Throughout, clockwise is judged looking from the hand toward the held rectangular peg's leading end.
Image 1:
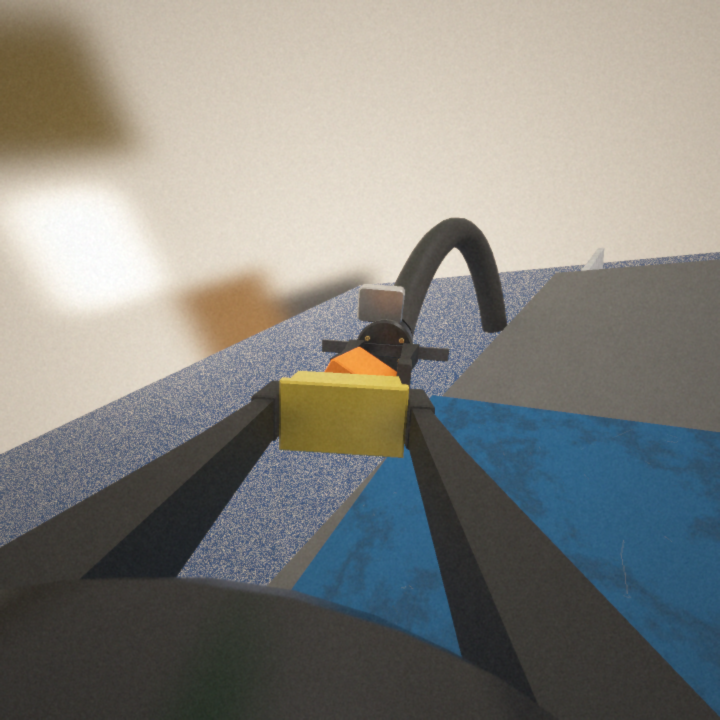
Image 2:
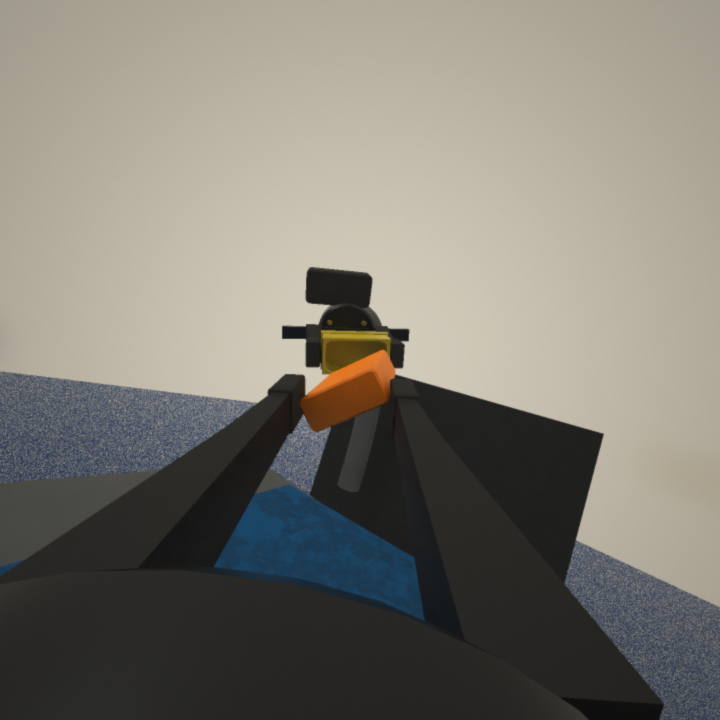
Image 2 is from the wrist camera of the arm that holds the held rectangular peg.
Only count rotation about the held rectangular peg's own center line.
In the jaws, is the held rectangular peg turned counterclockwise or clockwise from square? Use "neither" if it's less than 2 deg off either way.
counterclockwise
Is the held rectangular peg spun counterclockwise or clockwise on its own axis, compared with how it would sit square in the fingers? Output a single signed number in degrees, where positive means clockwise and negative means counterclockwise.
-28
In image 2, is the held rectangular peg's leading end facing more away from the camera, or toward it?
away
